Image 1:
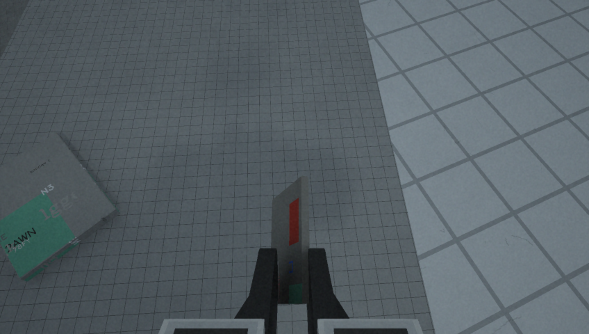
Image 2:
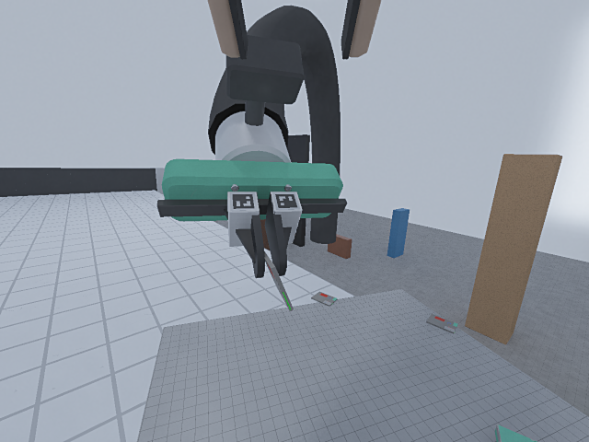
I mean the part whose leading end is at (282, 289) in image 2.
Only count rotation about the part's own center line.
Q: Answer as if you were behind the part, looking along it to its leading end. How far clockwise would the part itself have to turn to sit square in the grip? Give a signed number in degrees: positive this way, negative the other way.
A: -22
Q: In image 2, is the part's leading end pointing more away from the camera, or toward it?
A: toward
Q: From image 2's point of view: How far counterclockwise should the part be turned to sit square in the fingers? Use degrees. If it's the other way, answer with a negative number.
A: -22
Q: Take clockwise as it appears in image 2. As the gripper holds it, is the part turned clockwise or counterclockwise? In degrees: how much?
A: counterclockwise, 22°
